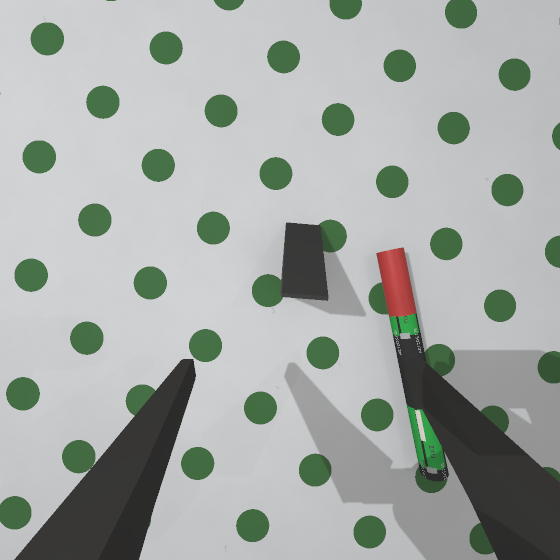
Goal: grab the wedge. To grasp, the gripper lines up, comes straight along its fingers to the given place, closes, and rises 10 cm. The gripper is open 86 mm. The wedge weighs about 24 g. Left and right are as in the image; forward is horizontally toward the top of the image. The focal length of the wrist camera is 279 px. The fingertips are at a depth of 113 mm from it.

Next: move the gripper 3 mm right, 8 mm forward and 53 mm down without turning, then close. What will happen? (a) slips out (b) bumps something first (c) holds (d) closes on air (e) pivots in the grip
d

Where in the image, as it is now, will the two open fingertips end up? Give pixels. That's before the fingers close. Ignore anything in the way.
(225, 325) and (369, 324)

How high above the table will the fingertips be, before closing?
13 mm

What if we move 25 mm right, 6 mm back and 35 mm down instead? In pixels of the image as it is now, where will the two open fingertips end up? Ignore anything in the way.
(261, 358) and (422, 357)
